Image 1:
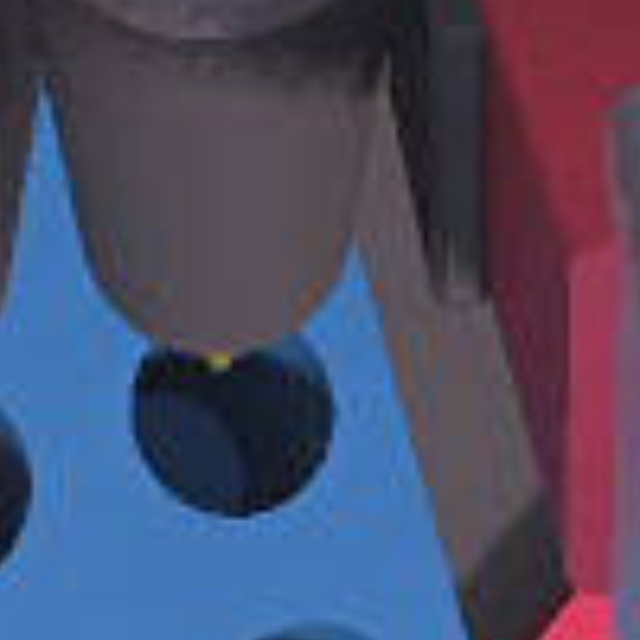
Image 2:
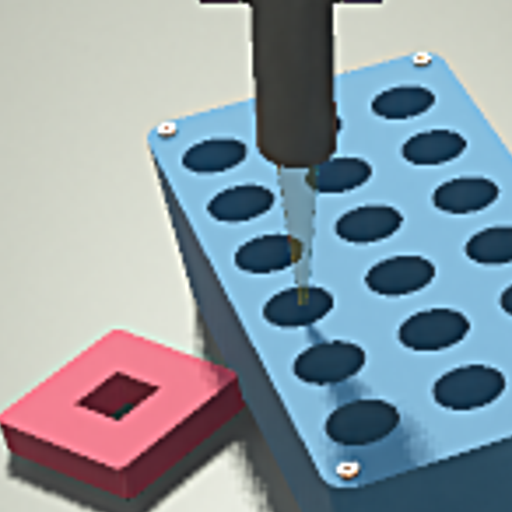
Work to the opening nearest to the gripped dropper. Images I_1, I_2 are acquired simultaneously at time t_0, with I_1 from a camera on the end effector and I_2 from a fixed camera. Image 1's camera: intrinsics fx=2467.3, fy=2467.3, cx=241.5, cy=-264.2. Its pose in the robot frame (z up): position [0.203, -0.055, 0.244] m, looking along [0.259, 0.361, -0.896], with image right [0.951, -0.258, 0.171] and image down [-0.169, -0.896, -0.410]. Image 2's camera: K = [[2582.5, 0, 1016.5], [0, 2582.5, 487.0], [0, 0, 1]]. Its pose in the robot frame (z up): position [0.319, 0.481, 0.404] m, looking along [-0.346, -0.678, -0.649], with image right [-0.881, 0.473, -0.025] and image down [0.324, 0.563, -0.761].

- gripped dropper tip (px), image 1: x=219, y=355
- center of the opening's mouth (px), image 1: x=233, y=409
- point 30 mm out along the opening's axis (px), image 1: x=307, y=336
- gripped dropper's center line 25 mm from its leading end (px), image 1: x=217, y=282
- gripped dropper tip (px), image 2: x=302, y=302
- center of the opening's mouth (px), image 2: x=298, y=306
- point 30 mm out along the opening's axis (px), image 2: x=271, y=199
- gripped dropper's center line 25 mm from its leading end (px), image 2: x=299, y=212
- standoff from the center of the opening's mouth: 3.5 mm
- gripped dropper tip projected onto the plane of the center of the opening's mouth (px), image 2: x=305, y=314
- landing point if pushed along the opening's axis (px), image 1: x=212, y=363
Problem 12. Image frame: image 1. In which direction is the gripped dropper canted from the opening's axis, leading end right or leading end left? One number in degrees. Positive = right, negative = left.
10
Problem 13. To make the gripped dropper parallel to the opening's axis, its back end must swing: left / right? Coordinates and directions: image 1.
right
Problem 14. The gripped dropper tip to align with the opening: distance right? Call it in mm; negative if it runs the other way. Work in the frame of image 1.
1.7
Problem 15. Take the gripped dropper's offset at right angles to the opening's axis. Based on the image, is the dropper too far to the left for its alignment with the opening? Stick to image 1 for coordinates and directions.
Yes
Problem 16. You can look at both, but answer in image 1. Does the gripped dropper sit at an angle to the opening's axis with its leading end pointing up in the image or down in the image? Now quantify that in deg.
1° down
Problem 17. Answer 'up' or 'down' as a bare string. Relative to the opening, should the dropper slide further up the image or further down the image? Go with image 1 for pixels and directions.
down
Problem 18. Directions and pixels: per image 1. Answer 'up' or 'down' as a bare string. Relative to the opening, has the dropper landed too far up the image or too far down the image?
up
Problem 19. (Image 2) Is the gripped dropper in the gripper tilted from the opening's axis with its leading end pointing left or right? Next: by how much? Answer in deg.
9° left
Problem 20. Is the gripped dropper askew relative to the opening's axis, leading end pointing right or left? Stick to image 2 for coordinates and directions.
left
